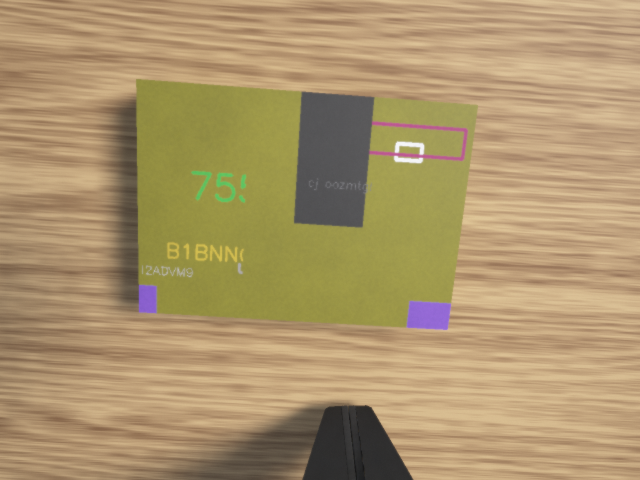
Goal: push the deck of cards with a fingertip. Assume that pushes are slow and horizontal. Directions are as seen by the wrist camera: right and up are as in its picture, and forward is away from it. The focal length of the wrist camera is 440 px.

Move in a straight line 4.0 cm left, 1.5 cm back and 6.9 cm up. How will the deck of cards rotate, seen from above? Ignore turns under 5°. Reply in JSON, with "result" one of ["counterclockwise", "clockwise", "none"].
{"result": "clockwise"}
